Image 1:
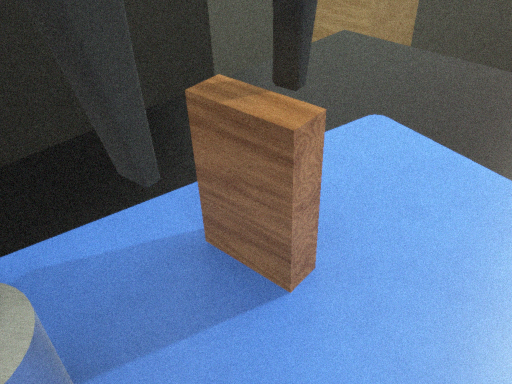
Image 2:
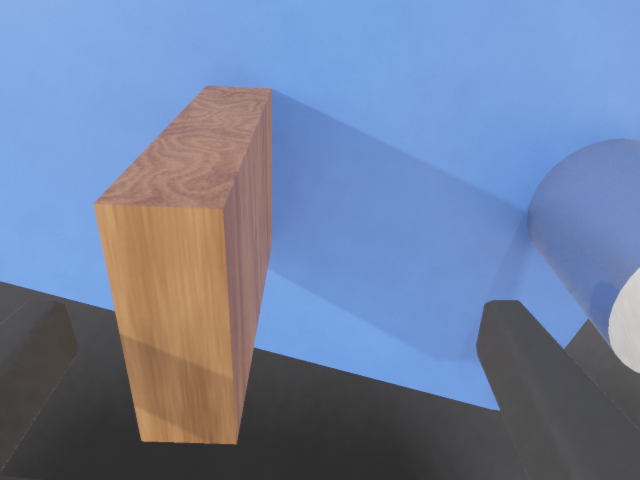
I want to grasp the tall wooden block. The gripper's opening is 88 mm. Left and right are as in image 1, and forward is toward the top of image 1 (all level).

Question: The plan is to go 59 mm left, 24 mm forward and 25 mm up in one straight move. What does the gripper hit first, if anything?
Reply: Nothing
